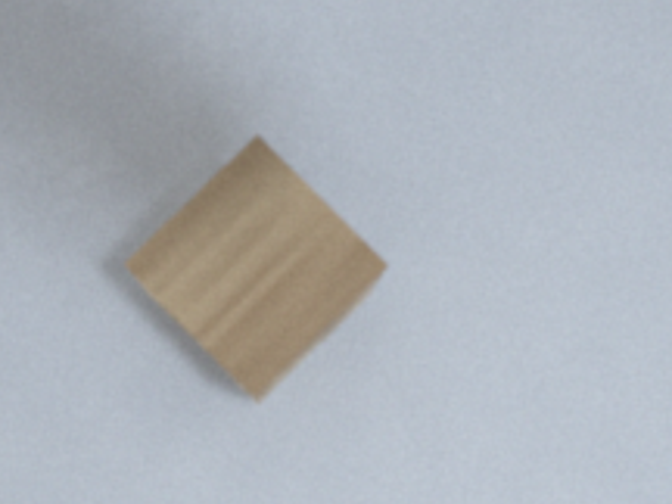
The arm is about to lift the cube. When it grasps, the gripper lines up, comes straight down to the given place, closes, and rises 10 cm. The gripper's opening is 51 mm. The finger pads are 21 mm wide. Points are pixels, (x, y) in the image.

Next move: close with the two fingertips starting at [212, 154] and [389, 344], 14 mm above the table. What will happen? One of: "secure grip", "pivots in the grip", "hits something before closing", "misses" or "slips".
secure grip
